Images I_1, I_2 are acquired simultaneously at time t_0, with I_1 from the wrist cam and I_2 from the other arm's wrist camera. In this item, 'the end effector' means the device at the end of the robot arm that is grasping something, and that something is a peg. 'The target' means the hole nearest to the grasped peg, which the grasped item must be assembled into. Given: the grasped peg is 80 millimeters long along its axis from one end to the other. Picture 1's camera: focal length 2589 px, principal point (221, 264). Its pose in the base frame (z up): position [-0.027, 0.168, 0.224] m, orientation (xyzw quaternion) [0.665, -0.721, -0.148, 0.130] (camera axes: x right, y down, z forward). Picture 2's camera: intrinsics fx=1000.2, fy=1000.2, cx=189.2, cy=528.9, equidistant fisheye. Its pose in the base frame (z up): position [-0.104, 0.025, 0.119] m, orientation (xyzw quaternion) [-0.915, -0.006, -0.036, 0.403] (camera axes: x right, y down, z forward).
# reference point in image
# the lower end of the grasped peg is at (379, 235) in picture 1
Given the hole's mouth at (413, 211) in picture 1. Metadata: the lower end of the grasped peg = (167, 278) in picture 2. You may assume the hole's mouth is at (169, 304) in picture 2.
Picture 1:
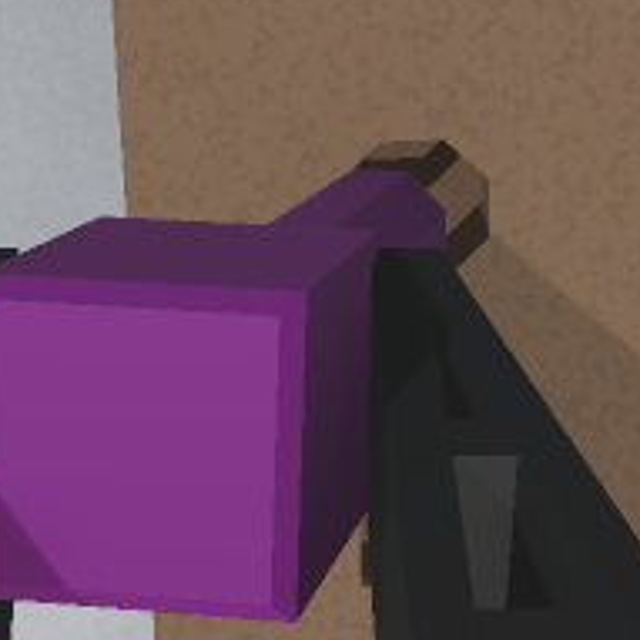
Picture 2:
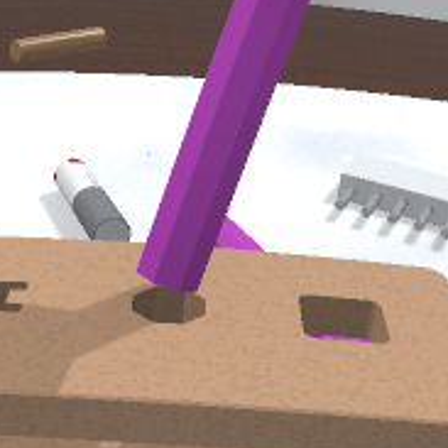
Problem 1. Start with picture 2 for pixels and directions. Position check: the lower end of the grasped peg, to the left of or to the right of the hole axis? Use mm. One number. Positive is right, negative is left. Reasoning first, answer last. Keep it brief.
Tip at (167, 278), hole at (169, 304)
Gap along the axis ≈ 3.2 mm
Pushed straight in, it lands at (166, 296)
Its miss has a component of 3.5 px left
Scale that way ≈ 6.43 px/mm
Offset = 3.5 / 6.43 = 0.5 mm
Answer: -0.5

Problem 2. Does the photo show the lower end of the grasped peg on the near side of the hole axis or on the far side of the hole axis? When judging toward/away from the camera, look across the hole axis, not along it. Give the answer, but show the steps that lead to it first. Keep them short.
Picture 2: tip at (167, 278), hole at (169, 304)
Picture 1: tip at (379, 235), hole at (413, 211)
Let g be the gap along the axis, d the offset away from picture 2's camera, and s the offset to the right in picture 2
s ≈ -0.5 mm
In picture 2 it looks 4.1 mm out along the axis: 0.87 g + 0.49 d = 4.1
In picture 1 it looks -2.8 mm across the axis (right is positive): -0.99 d + 0.13 s = -2.8
Solving: g = 3.2 mm, d = 2.8 mm
Answer: far side

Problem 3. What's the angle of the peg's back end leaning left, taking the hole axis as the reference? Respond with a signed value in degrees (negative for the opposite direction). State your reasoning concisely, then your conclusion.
Tip at (167, 278)
30 mm back along its center line: (234, 97)
If it were straight, that would be at (180, 94)
The difference has a component of 55.3 px right
At about 6.99 px/mm, that's 55.3 / 6.99 = 7.9 mm
Its back end leans asin(7.9 / 30) = 15° that way, so its tip points left
Answer: -15

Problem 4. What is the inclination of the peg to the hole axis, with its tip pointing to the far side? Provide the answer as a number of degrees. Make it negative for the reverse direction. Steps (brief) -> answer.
If it were straight, the peg would be seen about 62° from end-on
It's seen about 73° from end-on
Its back end leans 73 - 62 = 11° to the far side, so its tip points to the near side
Answer: -11
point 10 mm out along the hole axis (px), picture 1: (421, 262)
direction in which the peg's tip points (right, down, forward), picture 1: [0.20, -0.13, 0.97]
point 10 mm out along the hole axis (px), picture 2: (173, 247)
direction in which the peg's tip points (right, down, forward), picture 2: [-0.33, 0.80, 0.50]
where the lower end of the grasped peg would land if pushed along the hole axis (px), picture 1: (377, 219)

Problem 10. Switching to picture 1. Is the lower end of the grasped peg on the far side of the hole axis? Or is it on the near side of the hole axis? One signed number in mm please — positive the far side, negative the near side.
0.2

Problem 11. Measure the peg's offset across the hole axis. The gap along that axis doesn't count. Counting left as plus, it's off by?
2.8 mm

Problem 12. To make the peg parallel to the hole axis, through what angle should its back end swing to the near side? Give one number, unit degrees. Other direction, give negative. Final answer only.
-17

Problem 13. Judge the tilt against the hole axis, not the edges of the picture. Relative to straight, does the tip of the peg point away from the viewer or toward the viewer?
away
